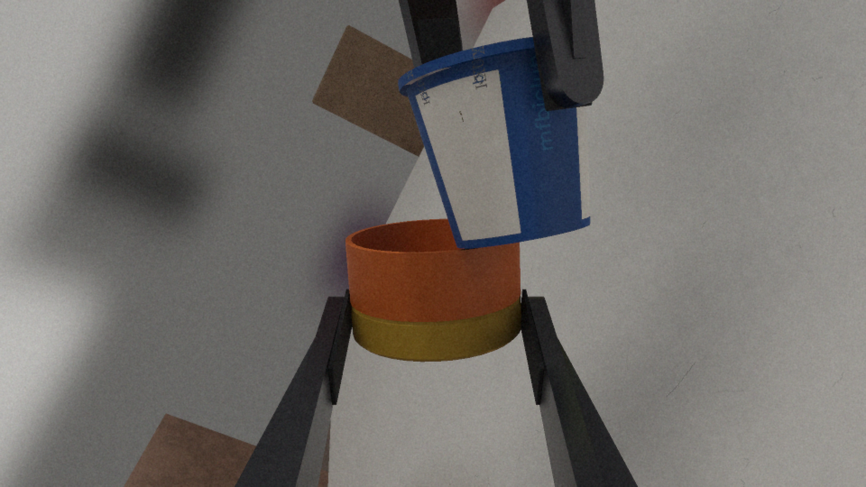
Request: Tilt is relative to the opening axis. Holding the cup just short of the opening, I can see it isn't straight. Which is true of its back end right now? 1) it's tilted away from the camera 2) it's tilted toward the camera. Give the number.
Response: 1
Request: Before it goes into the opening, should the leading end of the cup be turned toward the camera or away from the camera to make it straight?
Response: away
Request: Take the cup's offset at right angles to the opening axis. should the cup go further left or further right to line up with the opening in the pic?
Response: further left
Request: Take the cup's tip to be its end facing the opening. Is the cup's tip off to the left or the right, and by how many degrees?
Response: The right, 8.2°
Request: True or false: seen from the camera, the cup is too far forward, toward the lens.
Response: True
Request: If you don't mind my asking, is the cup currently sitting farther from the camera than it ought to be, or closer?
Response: closer
